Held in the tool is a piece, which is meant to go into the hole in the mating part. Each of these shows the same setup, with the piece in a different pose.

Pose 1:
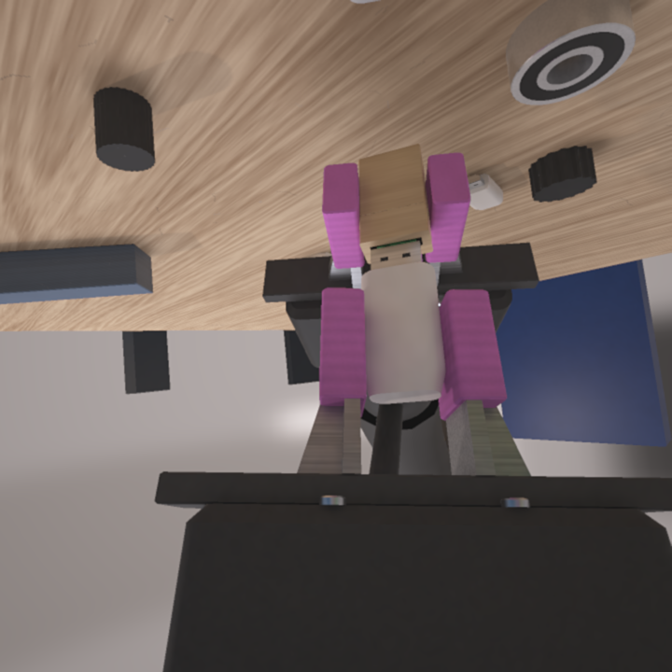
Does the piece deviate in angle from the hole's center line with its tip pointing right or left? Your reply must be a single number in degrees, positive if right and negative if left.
0
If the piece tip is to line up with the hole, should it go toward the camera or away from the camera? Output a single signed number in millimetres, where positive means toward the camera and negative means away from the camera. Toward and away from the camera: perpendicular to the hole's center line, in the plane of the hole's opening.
+0.1
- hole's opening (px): (396, 247)
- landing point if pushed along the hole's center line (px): (395, 248)

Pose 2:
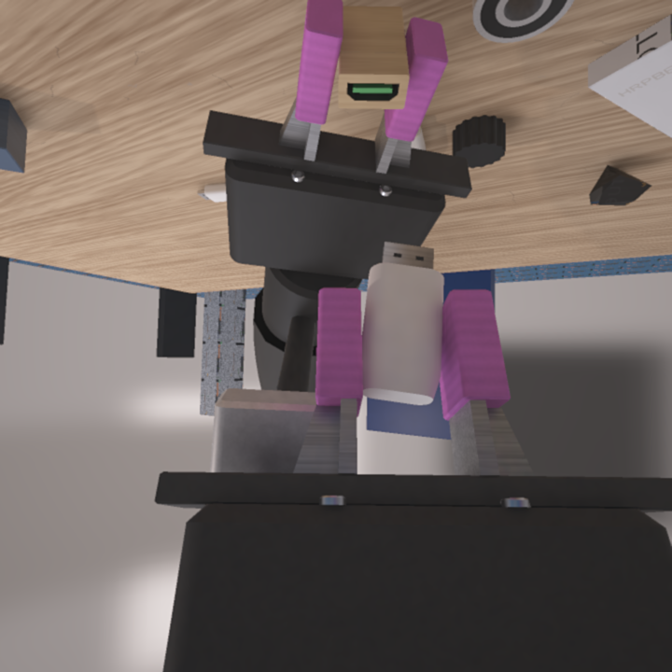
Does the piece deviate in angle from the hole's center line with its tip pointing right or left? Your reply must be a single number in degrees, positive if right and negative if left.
+7
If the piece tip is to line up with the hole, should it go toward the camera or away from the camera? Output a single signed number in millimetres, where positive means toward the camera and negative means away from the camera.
+20.7
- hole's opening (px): (372, 92)
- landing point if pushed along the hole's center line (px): (399, 149)

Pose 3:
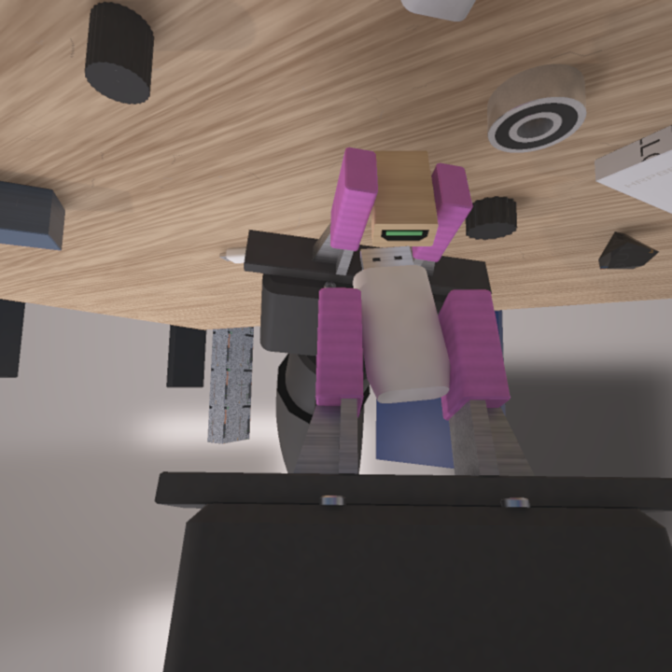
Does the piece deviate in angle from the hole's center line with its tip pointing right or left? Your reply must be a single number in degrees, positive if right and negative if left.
-6
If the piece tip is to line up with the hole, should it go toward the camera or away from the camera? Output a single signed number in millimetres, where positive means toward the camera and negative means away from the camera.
-6.9
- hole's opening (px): (404, 235)
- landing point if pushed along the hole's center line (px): (382, 222)

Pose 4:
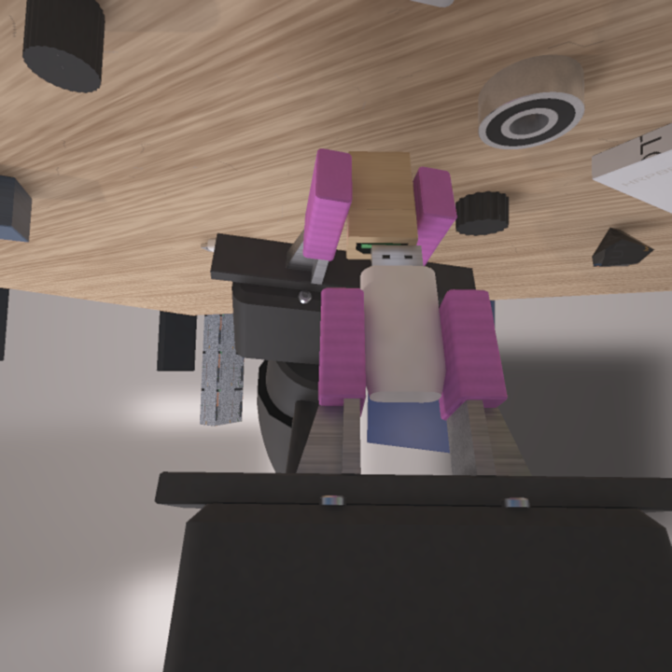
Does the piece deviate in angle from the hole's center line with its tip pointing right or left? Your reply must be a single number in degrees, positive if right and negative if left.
0
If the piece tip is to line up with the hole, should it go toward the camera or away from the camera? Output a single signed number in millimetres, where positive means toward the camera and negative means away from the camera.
+0.8
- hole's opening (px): (381, 248)
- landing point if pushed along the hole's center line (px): (395, 249)

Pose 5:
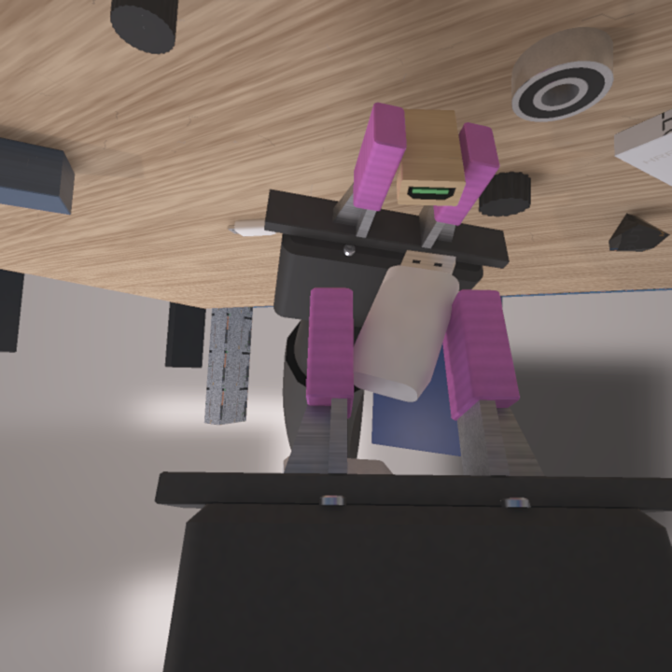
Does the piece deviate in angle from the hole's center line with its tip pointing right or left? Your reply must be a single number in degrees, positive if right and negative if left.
+18
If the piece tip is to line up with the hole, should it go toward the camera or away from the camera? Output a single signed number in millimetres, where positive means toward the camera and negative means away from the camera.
+0.5
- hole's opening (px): (430, 193)
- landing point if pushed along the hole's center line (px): (425, 195)

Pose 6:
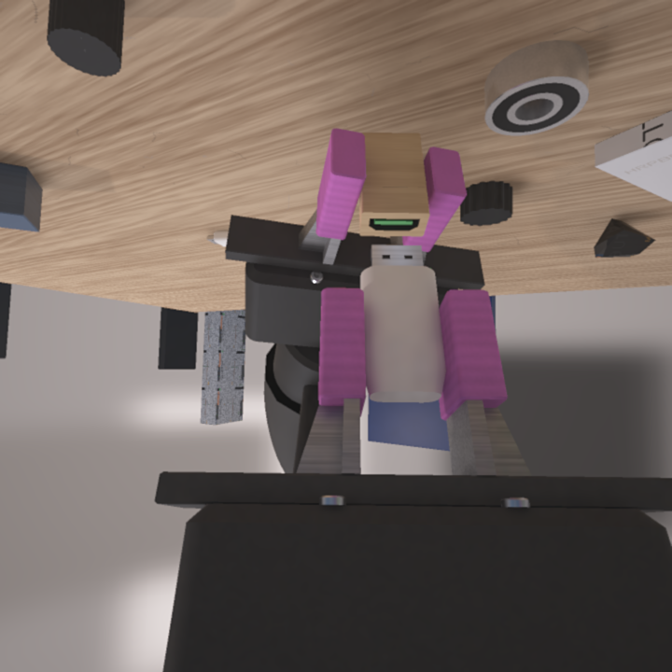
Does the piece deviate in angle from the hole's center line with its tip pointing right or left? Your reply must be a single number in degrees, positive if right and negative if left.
0
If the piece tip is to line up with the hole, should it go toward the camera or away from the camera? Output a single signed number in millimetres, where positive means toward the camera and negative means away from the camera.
0.0
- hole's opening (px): (393, 224)
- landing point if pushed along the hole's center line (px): (393, 224)

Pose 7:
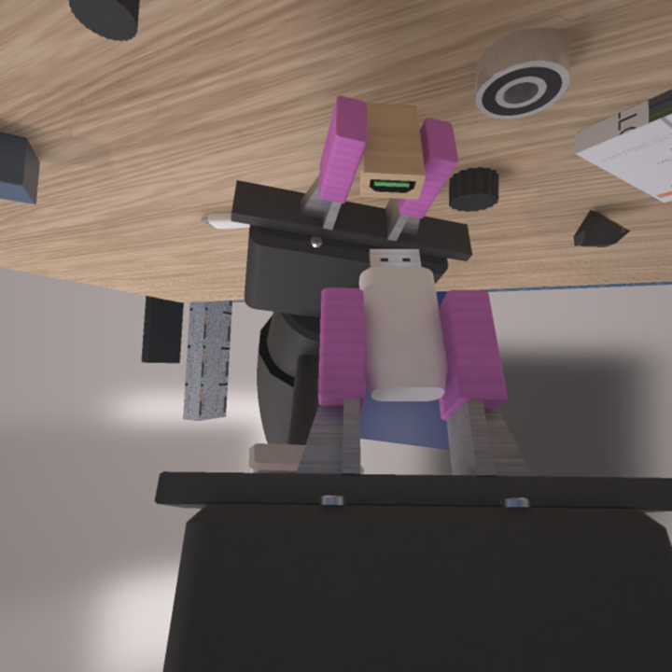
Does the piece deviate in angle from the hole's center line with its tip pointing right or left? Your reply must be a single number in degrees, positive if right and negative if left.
-2
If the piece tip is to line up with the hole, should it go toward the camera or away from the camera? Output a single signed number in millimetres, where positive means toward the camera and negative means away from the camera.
-1.3
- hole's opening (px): (392, 186)
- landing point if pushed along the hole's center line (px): (388, 183)

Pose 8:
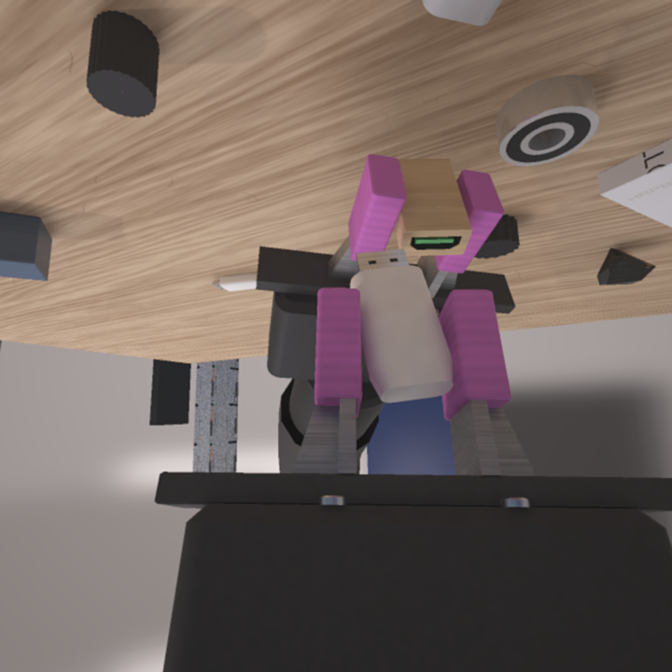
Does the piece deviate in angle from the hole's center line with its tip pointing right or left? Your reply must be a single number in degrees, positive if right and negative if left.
-6
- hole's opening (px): (435, 243)
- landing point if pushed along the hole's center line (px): (378, 247)
